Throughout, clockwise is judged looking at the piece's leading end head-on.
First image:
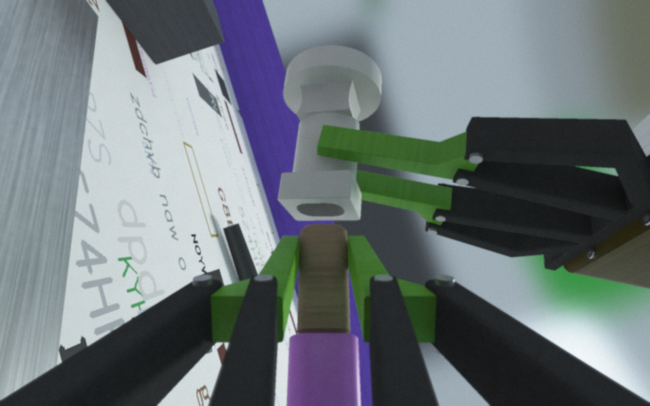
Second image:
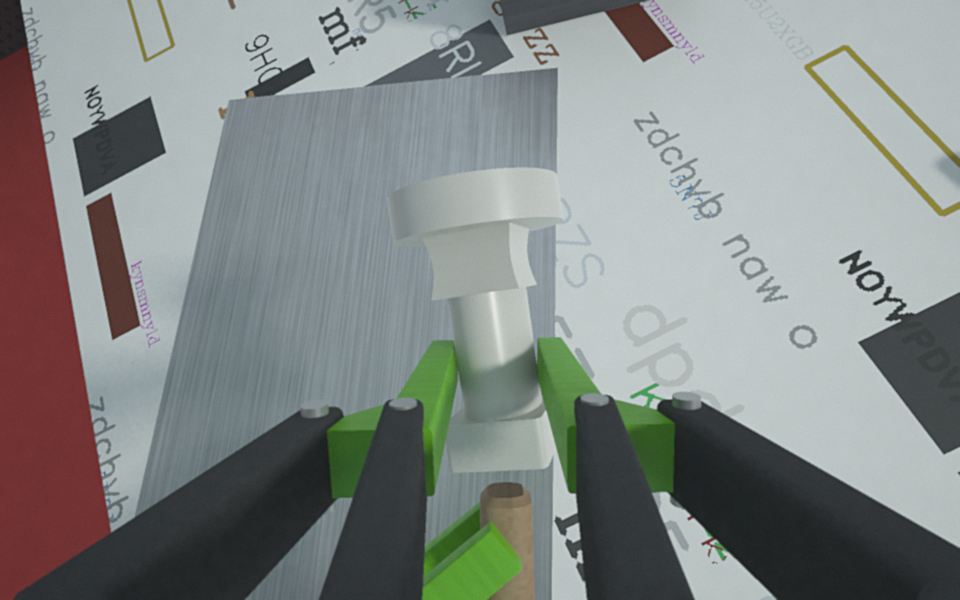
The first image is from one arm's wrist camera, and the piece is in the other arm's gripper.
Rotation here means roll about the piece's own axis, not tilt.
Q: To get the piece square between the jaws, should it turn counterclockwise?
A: No
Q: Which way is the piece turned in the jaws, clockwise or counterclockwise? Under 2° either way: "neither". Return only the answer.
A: Counterclockwise
